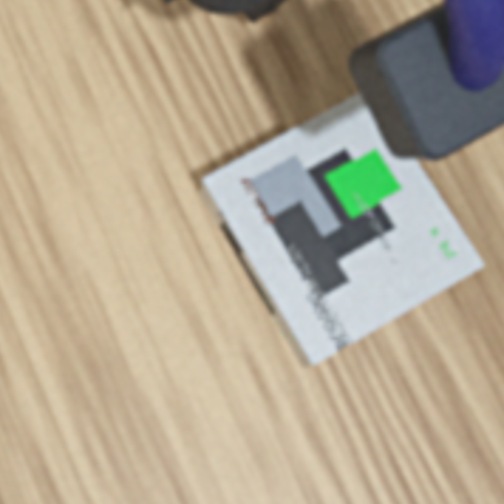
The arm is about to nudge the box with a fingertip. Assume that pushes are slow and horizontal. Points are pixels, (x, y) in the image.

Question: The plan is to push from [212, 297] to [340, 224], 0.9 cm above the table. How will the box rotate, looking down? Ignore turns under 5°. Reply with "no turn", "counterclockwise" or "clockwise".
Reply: no turn
